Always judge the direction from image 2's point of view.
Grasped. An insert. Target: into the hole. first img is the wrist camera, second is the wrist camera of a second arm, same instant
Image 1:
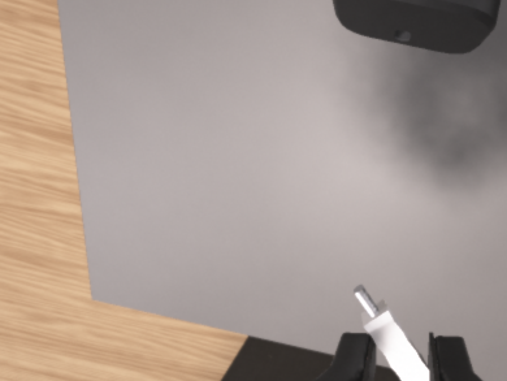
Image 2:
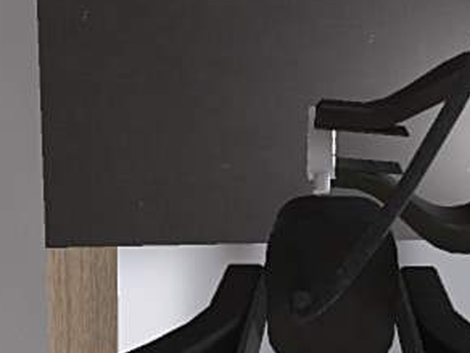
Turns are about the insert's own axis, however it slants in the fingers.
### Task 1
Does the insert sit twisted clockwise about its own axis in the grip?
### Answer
No
